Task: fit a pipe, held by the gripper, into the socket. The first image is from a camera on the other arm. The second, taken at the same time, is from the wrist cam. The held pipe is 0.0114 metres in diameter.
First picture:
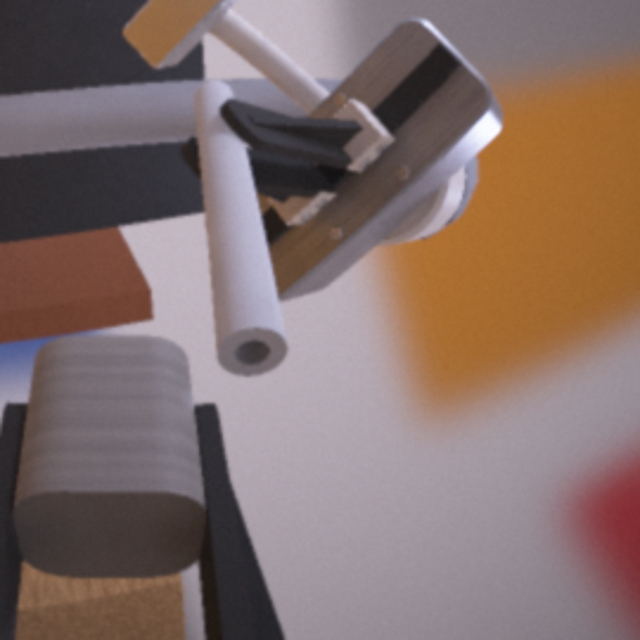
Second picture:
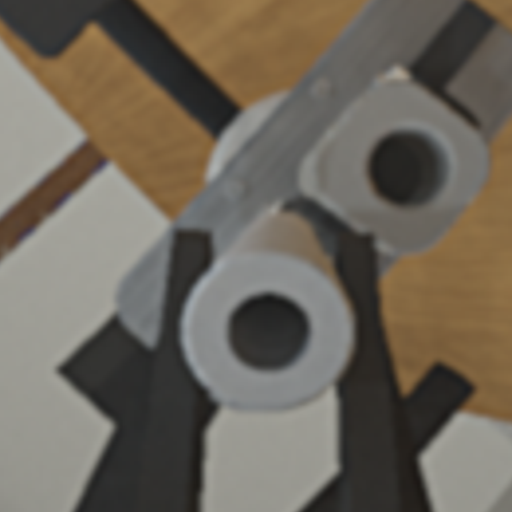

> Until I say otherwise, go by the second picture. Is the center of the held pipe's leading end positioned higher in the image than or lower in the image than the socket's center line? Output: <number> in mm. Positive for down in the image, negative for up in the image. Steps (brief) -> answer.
Tip at [279, 247], socket at [410, 167]
Gap along the axis ≈ 0.5 mm
Pushed straight in, it lands at [279, 246]
Its miss has a component of 79.0 px down in the image
Scale that way ≈ 6.21 px/mm
Offset = 79.0 / 6.21 = 12.7 mm
Final answer: 12.7
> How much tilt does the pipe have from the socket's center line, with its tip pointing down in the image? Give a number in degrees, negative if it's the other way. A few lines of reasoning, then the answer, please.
Tip at [279, 247]
50 mm back along its center line: [276, 272]
If it were straight, that would be at [302, 258]
The difference has a component of 14.1 px down in the image
At about 8.68 px/mm, that's 14.1 / 8.68 = 1.6 mm
Its tail end leans asin(1.6 / 50) = 2° that way, so its tip points up in the image
Final answer: -2
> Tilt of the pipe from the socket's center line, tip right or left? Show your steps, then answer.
Tip at [279, 247]
50 mm back along its center line: [276, 272]
If it were straight, that would be at [302, 258]
The difference has a component of 26.2 px left
At about 9.08 px/mm, that's 26.2 / 9.08 = 2.9 mm
Its tail end leans asin(2.9 / 50) = 3° that way, so its tip points right
Final answer: Right
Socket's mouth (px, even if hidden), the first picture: [108, 390]
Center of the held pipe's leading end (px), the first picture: [252, 352]
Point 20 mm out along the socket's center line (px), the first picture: [109, 313]
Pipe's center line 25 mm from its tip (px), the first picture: [239, 259]
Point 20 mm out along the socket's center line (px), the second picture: [433, 160]
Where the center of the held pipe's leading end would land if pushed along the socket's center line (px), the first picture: [252, 355]
